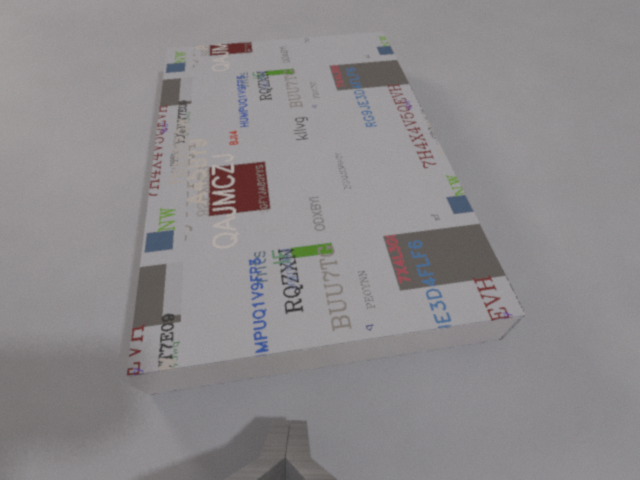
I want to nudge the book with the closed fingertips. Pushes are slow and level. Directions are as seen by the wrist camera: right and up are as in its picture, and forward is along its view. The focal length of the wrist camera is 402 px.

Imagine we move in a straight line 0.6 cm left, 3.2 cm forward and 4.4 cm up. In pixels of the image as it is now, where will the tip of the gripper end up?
(281, 298)

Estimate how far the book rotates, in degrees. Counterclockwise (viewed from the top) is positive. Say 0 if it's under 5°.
0
